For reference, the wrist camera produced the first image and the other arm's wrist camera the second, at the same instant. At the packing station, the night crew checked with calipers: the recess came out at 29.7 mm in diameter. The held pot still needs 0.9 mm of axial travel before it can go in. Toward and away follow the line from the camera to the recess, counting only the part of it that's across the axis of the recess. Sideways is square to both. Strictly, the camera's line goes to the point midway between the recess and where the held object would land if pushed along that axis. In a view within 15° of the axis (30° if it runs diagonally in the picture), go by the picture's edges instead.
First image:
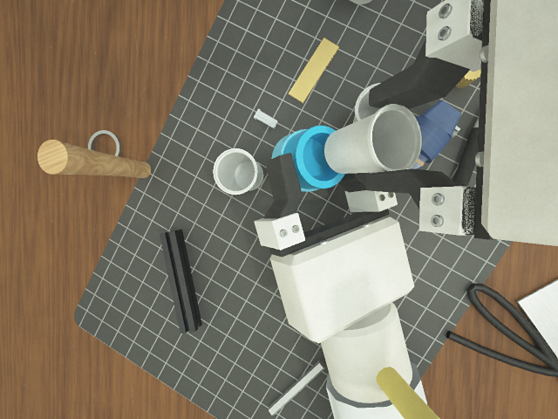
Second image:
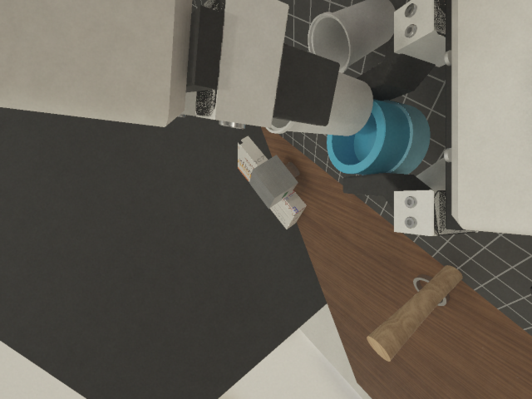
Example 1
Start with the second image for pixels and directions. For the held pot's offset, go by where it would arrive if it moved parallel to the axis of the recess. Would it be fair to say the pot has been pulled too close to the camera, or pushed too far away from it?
pushed
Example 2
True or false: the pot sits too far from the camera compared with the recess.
True
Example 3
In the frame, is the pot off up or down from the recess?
up
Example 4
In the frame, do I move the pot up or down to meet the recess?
down
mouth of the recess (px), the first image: x=323, y=157
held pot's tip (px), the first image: x=342, y=151
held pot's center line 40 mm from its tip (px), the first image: x=391, y=140
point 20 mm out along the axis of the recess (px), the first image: x=344, y=152
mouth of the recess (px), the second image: x=352, y=136
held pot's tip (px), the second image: x=350, y=108
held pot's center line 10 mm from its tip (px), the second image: x=336, y=105
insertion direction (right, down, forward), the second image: [0.87, 0.00, 0.49]
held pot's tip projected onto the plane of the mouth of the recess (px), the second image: x=352, y=109
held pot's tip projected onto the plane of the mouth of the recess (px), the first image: x=341, y=152
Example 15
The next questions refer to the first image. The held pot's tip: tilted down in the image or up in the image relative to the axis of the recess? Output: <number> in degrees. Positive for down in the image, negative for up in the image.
0
